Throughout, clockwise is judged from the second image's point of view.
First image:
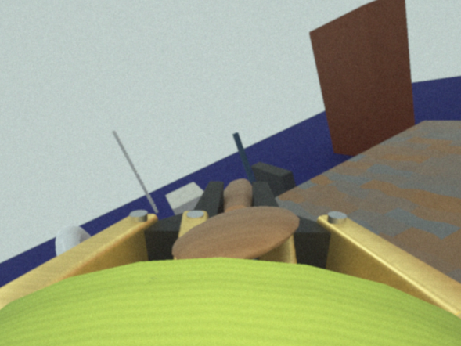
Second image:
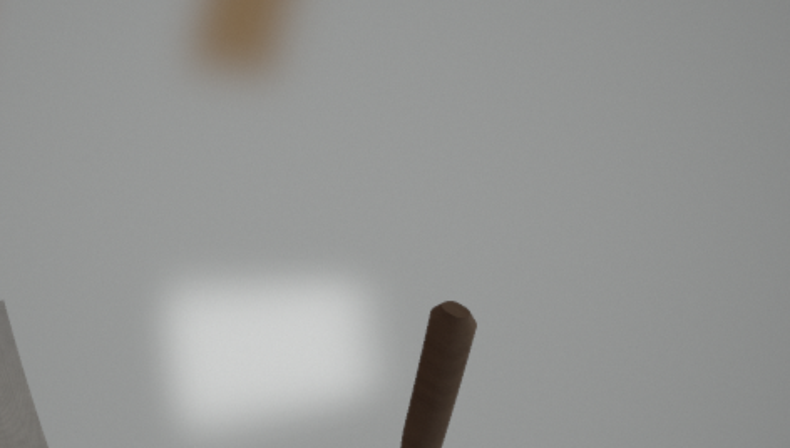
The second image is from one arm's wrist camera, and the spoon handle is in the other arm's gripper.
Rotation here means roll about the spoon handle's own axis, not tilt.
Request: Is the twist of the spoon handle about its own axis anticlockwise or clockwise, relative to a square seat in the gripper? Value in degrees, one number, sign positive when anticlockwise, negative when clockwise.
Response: -13.6
